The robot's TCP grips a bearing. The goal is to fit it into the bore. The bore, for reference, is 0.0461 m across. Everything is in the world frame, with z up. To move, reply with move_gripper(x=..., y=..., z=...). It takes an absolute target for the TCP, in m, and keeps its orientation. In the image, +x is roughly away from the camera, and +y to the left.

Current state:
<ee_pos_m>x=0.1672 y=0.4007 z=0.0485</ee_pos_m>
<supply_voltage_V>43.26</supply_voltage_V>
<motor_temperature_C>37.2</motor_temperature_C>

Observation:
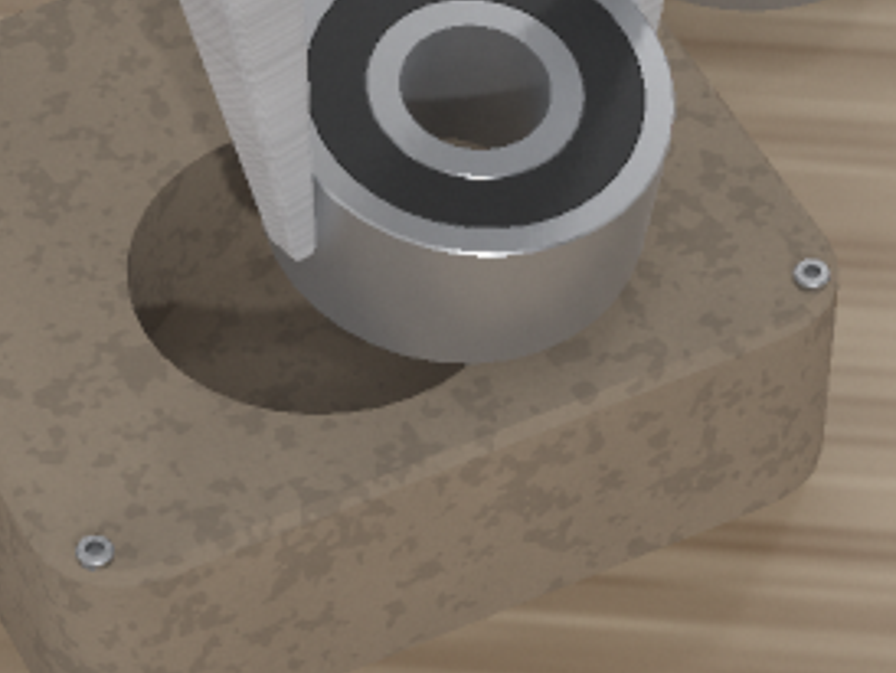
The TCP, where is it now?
x=0.1672 y=0.4007 z=0.0485
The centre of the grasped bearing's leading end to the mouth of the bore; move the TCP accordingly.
move_gripper(x=0.1643, y=0.4160, z=0.0412)
